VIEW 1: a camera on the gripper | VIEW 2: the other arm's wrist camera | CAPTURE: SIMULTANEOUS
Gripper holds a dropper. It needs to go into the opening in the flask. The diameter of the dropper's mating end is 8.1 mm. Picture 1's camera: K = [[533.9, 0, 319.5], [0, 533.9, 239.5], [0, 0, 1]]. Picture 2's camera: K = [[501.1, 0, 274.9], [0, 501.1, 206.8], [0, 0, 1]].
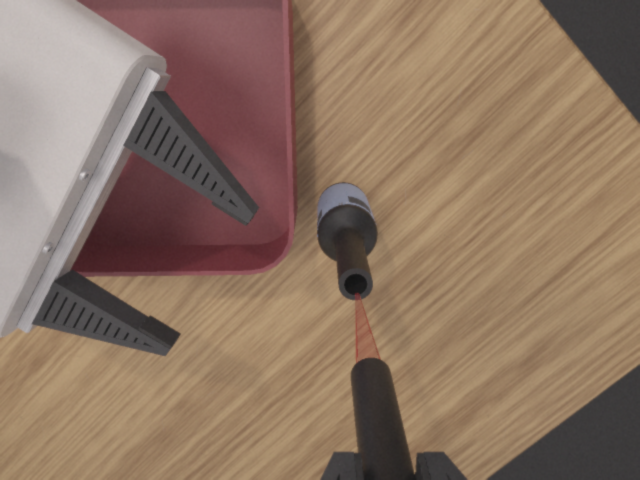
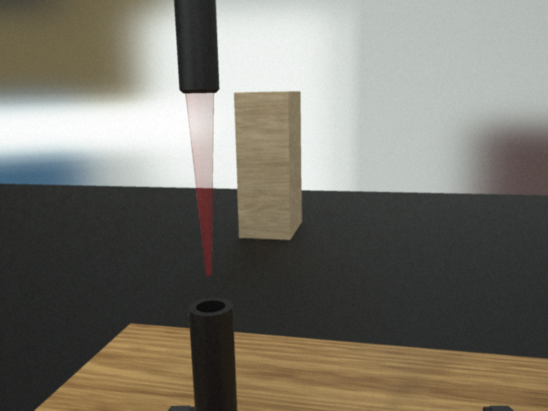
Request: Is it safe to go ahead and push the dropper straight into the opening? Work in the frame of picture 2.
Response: Yes. It's lined up and straight, so guide it straight in.

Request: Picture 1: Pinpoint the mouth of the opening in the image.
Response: (355, 284)

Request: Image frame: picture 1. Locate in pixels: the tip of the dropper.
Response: (357, 294)

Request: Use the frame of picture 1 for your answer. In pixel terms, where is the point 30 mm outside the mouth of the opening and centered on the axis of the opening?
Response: (361, 318)

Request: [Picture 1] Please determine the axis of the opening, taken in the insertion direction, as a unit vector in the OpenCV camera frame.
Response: [0.00, -0.30, 0.95]

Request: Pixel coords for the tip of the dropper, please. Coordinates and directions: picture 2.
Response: (208, 274)

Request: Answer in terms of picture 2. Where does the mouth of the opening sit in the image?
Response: (210, 306)

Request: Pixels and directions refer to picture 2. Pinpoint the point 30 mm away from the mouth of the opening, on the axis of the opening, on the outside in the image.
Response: (205, 212)

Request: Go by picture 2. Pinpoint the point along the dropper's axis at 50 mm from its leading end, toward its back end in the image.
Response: (200, 108)

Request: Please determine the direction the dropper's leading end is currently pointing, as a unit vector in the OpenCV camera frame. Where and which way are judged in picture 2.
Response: [0.02, 0.97, 0.22]

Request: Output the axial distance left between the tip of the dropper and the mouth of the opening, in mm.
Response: 10 mm

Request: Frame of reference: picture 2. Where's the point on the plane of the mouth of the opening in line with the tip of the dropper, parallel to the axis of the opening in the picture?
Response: (210, 306)

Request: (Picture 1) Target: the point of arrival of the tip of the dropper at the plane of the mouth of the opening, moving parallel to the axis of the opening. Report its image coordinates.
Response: (355, 284)
